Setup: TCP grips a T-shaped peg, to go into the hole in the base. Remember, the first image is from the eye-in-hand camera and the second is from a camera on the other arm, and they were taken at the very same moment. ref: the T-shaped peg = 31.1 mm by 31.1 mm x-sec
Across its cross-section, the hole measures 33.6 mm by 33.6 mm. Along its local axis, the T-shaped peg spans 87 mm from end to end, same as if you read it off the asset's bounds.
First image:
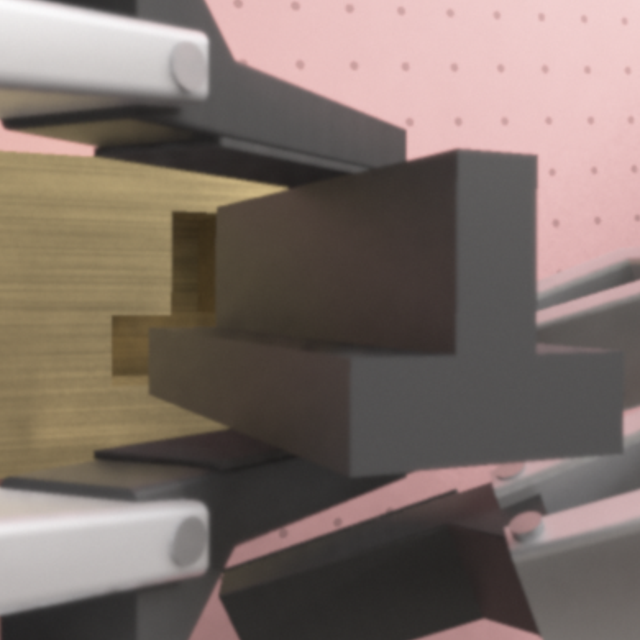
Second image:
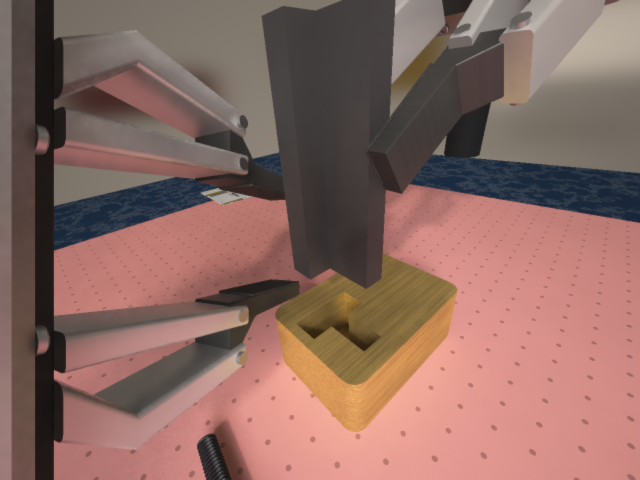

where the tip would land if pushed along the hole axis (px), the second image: (346, 322)
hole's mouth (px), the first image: (201, 297)

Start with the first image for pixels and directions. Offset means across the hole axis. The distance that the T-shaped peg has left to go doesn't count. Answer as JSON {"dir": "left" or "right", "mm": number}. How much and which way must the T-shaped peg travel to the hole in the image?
{"dir": "right", "mm": 1.0}

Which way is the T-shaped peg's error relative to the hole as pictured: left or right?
Left
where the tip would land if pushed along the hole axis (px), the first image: (196, 297)
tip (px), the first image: (242, 299)
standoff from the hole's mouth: 31.5 mm
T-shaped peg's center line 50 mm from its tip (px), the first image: (354, 303)
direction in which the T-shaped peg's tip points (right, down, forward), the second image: [0.06, 0.88, 0.47]
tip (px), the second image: (345, 268)

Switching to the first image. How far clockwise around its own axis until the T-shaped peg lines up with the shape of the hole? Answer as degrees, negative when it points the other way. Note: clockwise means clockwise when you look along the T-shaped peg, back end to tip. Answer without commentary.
0
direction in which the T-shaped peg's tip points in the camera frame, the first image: [-0.49, -0.01, 0.87]
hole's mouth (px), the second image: (345, 323)
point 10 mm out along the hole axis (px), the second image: (344, 307)
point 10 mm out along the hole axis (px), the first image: (214, 298)
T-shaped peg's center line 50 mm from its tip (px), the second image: (342, 146)

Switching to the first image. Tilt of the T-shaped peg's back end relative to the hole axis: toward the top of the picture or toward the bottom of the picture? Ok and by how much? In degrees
0 degrees
